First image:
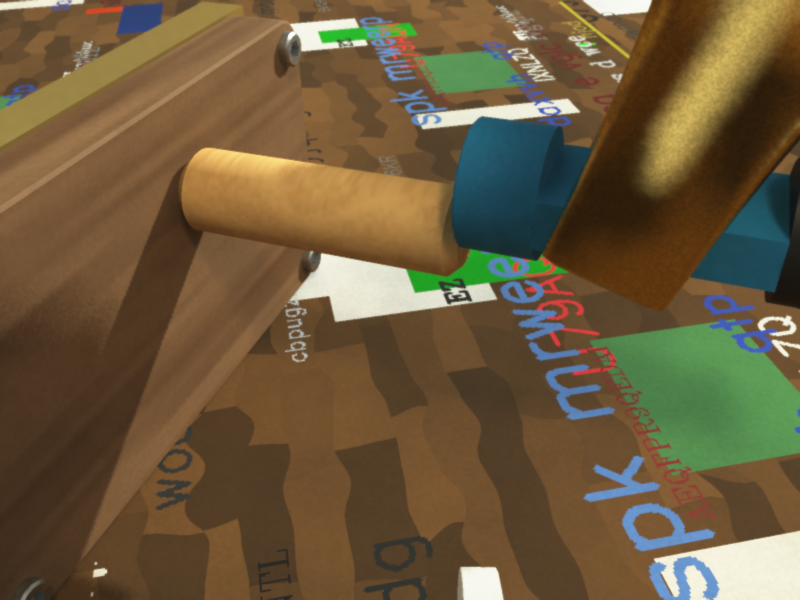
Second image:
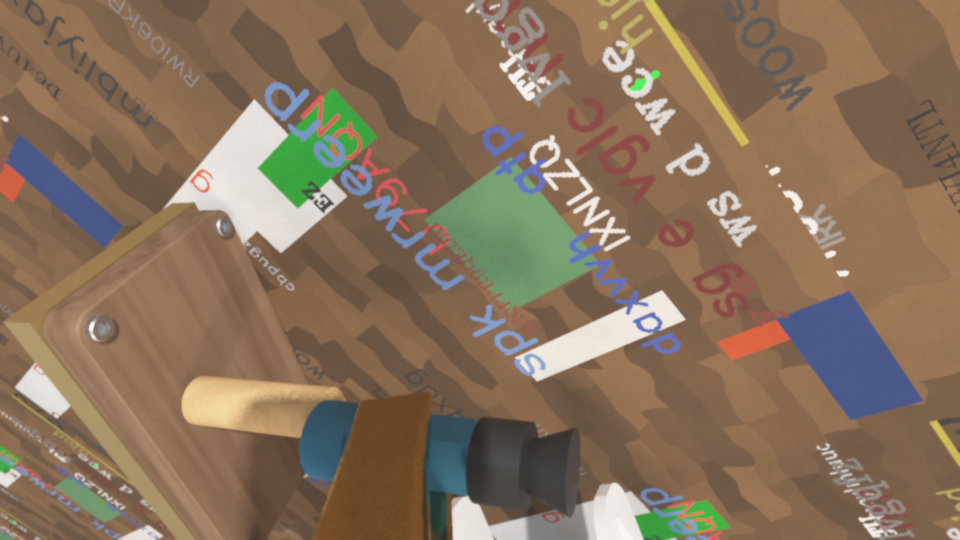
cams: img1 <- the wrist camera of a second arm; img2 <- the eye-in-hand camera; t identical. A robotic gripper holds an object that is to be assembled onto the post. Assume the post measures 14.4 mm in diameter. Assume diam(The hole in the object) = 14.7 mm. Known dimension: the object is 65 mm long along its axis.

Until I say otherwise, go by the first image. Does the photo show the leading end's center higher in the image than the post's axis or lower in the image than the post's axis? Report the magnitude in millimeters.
Higher, 8 mm
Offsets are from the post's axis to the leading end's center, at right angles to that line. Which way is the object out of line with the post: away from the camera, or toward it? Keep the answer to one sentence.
It is out of line toward the camera.
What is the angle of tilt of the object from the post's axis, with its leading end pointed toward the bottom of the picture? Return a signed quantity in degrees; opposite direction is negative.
0
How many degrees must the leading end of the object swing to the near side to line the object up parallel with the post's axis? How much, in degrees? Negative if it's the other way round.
1
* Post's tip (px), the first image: (467, 233)
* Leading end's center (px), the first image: (471, 182)
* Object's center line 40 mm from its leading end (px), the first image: (755, 226)
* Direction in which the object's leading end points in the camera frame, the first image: [-0.93, -0.19, 0.31]
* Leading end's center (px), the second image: (322, 438)
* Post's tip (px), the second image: (337, 414)
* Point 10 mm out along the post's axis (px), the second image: (369, 417)
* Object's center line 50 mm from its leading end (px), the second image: (507, 462)
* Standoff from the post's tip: 0 mm
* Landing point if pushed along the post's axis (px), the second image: (321, 438)
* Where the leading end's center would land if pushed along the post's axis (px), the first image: (469, 182)
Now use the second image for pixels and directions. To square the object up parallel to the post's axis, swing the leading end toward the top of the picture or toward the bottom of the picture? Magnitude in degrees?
0°
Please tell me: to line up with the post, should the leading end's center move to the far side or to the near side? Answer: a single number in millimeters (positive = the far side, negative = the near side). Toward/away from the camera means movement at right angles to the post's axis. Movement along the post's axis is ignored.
6
